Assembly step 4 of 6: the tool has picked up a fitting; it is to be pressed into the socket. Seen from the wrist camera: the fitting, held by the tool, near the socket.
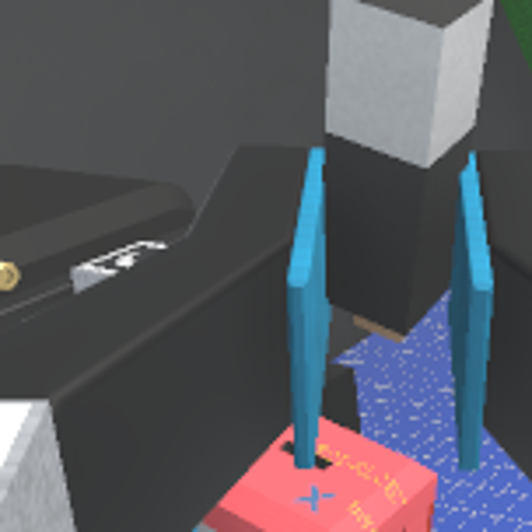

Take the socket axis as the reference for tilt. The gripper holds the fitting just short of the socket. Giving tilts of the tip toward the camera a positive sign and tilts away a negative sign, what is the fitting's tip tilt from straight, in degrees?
-12°
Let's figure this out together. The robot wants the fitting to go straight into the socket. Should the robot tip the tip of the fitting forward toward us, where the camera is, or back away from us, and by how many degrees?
Forward toward us, 12 degrees.
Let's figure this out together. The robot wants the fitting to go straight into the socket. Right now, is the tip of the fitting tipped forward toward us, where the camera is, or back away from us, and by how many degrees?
Back away from us, 12 degrees.
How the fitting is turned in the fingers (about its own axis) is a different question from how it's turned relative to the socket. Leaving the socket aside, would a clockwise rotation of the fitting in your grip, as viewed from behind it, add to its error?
Yes
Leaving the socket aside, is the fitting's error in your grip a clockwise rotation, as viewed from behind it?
Yes
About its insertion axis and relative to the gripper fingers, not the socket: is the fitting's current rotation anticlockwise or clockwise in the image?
clockwise
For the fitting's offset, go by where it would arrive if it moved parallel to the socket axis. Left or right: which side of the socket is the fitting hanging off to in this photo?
right
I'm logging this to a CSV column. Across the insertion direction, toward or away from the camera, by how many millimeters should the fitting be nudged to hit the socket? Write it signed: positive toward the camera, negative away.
5
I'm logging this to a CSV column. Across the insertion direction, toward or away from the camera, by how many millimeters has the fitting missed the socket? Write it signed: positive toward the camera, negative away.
-5
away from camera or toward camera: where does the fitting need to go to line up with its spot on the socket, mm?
toward camera, 5 mm
